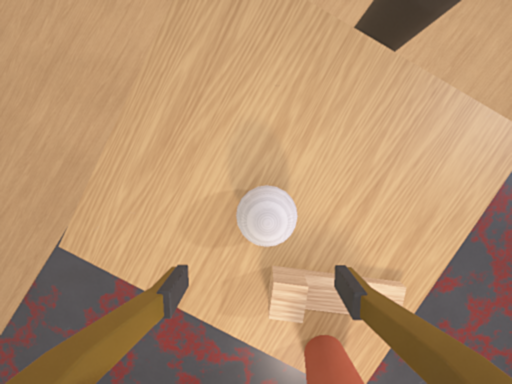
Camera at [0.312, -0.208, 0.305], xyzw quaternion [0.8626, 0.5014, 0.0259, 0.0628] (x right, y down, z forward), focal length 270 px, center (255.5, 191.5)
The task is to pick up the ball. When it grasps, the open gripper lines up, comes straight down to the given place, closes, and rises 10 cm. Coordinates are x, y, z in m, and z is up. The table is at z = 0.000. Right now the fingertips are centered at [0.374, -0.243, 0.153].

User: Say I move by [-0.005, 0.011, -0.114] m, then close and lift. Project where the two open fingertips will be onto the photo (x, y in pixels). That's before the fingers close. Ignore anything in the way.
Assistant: [225, 216] and [311, 216]

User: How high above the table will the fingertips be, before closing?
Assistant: 0.039 m

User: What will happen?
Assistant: It's held firmly, and lifts cleanly.

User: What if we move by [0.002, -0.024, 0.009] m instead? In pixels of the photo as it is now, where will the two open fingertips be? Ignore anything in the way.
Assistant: [151, 304] and [302, 305]

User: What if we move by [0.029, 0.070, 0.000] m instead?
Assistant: [316, 261] and [465, 261]

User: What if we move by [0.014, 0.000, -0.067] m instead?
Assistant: [218, 254] and [320, 254]

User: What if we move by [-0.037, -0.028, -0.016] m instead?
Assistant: [128, 237] and [261, 237]

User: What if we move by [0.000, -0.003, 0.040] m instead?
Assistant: [159, 318] and [352, 319]

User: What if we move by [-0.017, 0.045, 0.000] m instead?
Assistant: [239, 214] and [390, 214]

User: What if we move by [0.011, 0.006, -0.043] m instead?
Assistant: [217, 259] and [332, 259]
